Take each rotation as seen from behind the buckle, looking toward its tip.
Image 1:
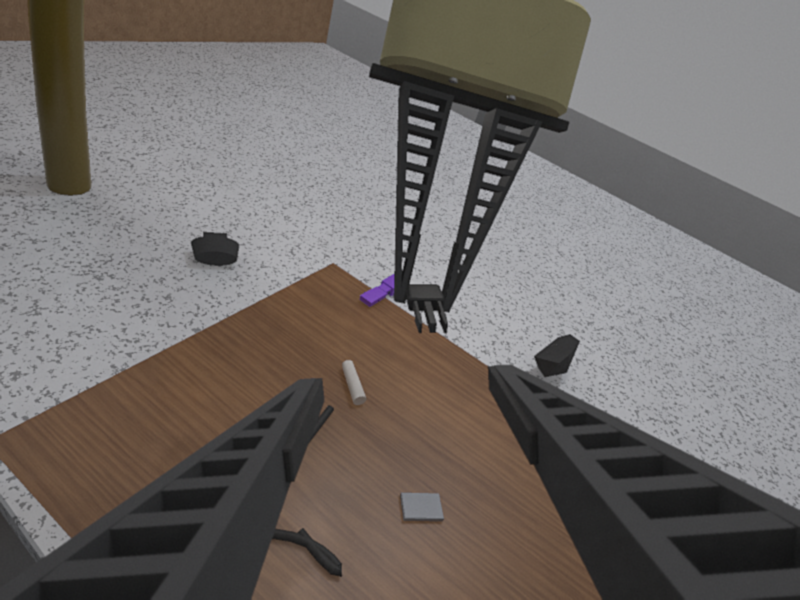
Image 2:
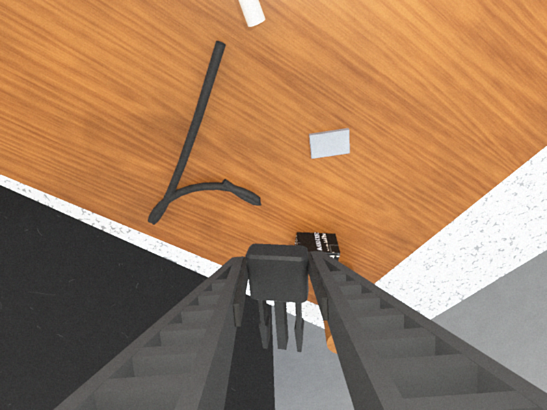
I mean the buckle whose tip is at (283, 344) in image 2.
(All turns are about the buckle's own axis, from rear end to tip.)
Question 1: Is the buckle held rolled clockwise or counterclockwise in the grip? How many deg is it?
12° clockwise
